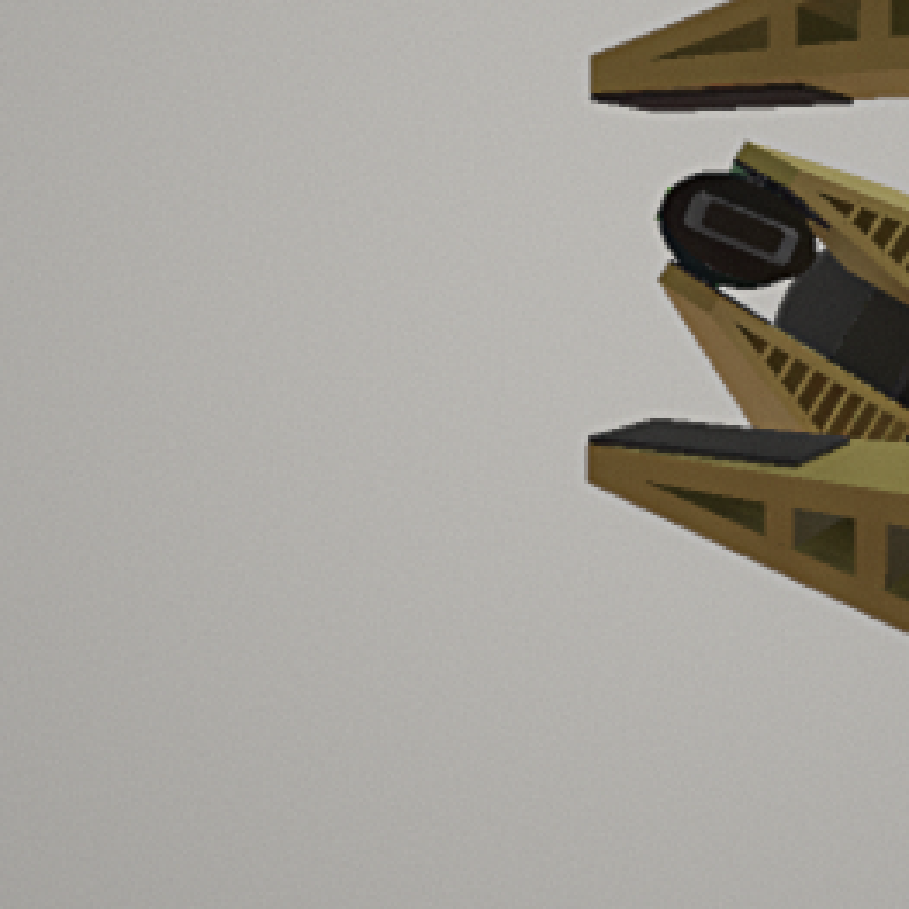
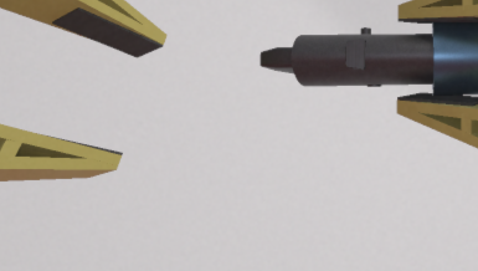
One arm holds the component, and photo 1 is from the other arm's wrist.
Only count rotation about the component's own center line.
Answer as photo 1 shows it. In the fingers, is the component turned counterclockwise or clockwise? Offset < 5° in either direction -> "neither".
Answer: Counterclockwise
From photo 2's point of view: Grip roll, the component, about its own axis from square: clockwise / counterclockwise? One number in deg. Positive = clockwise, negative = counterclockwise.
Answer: +10
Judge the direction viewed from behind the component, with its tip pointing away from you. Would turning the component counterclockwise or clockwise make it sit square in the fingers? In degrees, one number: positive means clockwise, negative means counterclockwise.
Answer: -10
